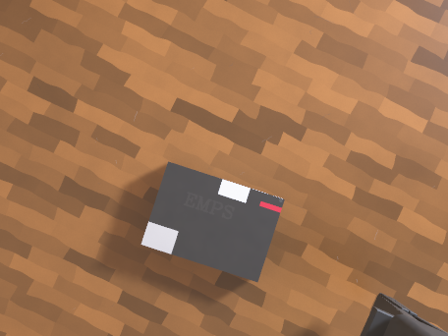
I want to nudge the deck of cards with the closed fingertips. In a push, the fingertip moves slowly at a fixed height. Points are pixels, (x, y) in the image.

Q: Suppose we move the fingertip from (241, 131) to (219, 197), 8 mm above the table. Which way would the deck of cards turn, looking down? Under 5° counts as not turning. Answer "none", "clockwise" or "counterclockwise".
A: none
